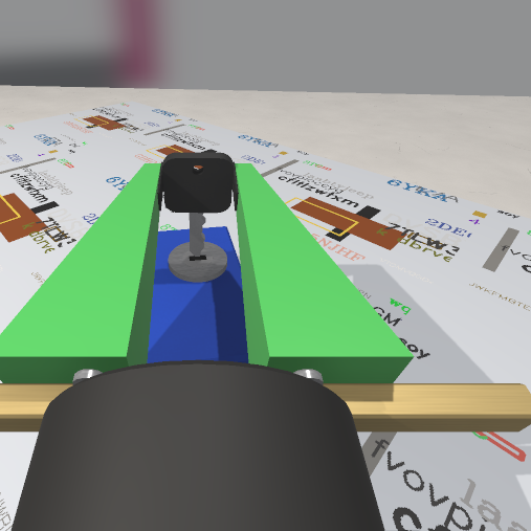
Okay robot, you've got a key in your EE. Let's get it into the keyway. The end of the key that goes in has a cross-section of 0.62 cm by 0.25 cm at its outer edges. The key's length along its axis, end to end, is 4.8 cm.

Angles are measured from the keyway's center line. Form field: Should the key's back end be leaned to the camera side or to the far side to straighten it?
The back end should be leaned 12° to the far side.
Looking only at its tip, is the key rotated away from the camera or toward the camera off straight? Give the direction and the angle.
Away from the camera, 12°
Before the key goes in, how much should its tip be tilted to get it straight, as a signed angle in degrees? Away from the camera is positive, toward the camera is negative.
-12°
